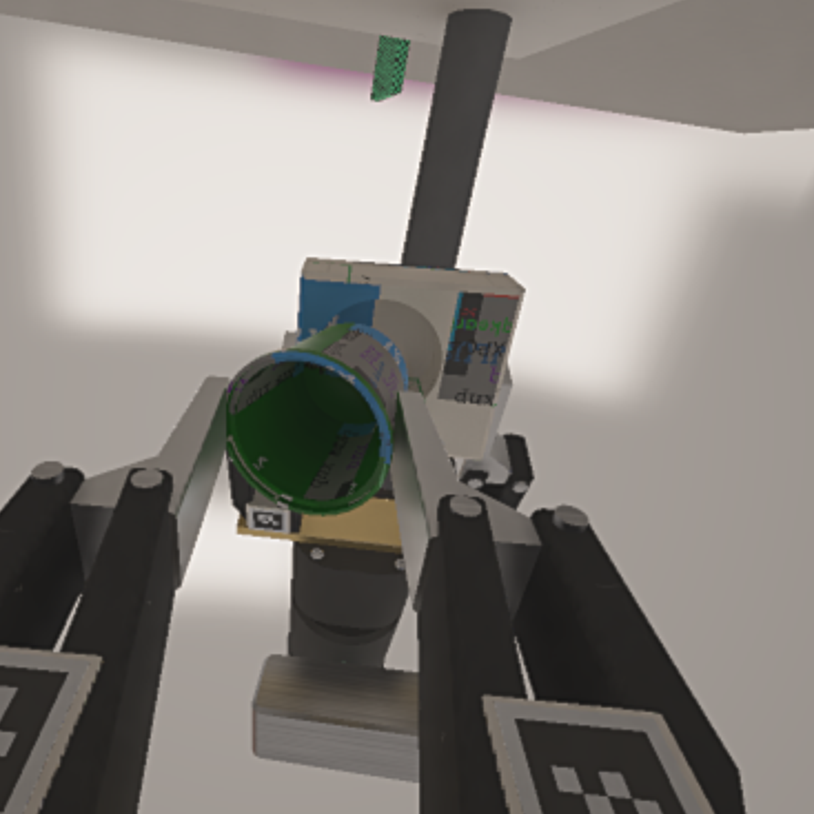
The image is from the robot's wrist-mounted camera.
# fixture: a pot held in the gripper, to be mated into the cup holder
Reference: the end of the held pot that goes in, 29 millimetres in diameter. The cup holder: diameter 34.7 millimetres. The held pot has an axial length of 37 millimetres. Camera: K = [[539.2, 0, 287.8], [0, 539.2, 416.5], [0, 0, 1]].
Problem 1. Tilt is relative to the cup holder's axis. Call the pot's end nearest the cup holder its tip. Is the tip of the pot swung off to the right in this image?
Yes.
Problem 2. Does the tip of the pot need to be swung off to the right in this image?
No.
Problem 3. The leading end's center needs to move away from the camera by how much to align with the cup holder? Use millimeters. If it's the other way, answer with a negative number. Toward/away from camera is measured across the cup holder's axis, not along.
-1
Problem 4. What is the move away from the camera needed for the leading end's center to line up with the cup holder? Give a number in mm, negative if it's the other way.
-1
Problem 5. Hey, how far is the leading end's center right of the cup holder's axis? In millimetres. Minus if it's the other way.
-7
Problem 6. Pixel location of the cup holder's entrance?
(377, 362)
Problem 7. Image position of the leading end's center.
(352, 376)
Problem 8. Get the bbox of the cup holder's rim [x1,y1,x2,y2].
[314, 299, 442, 418]
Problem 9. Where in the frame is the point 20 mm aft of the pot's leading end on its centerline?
(327, 406)
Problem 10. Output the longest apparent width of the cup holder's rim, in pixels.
129
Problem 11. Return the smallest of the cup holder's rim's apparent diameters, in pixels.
118
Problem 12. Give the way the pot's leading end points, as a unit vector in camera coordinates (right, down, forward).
[0.39, -0.41, 0.82]
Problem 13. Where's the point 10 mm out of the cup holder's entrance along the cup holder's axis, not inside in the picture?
(378, 375)
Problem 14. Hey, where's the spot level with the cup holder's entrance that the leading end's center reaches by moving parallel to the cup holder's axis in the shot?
(353, 366)
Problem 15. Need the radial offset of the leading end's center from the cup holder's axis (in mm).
7
